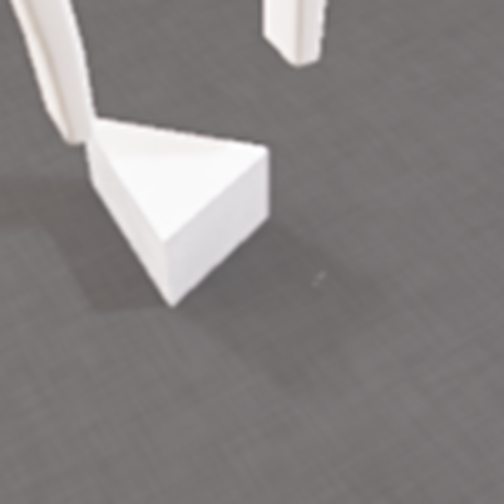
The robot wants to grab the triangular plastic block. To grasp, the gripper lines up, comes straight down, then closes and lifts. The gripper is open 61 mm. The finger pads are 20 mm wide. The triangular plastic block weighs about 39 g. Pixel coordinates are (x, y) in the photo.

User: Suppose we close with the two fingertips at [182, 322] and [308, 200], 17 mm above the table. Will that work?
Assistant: No
